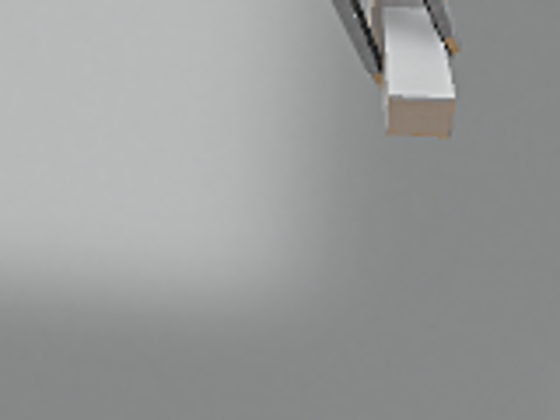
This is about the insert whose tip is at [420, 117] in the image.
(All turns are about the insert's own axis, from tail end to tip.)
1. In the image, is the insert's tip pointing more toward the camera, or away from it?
Toward

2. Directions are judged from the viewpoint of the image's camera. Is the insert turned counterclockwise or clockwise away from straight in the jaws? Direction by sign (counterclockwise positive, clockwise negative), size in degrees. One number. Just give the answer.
-31.2

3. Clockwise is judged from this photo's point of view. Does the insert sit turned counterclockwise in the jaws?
No

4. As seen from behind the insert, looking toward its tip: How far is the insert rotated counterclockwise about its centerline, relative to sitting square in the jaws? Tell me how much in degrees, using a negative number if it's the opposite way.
31.2

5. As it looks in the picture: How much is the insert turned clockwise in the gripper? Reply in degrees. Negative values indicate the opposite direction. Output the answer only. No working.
31.2
